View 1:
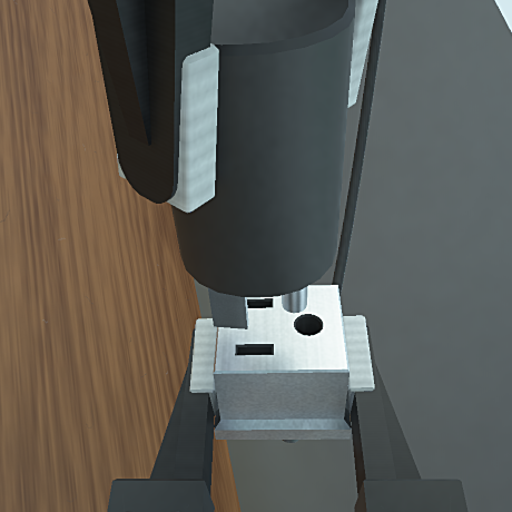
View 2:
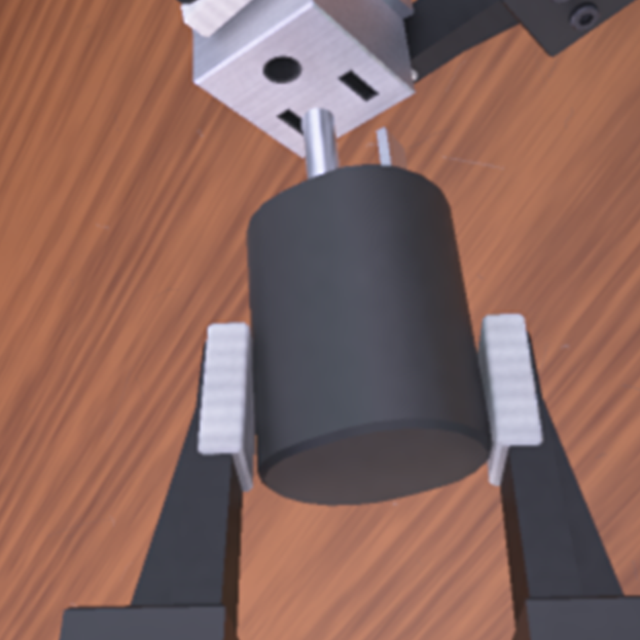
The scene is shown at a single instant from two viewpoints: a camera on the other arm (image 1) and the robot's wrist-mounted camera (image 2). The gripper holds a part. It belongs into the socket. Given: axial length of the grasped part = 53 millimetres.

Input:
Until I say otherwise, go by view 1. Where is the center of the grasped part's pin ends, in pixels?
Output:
(263, 303)
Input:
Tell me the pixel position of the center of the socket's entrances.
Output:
(279, 325)
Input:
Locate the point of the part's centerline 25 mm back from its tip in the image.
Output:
(257, 193)
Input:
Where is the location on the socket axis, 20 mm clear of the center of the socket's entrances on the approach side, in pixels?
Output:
(278, 251)
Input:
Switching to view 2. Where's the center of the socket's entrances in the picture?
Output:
(307, 89)
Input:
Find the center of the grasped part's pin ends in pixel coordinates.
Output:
(338, 136)
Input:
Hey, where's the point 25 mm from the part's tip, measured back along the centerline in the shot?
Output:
(354, 277)
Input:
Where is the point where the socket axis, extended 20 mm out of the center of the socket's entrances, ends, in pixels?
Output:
(316, 192)
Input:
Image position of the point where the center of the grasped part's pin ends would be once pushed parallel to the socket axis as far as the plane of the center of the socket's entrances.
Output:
(332, 90)
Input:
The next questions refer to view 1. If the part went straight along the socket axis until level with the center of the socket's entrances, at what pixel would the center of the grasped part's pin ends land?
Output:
(265, 335)
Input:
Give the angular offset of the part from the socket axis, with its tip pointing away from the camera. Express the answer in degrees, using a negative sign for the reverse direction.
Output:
0
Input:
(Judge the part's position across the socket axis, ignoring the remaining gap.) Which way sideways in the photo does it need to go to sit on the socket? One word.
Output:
right
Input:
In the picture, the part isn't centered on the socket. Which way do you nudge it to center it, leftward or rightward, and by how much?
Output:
Rightward, 3.1 mm
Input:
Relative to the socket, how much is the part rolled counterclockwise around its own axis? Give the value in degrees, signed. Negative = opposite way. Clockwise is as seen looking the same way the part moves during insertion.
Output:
-7
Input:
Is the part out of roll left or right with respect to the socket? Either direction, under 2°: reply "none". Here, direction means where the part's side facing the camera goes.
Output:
Left
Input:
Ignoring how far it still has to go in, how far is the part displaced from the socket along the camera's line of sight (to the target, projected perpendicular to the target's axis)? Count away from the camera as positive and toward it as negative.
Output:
-2.8 mm
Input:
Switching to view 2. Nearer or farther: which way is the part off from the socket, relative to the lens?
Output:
Farther
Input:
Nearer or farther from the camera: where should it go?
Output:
nearer
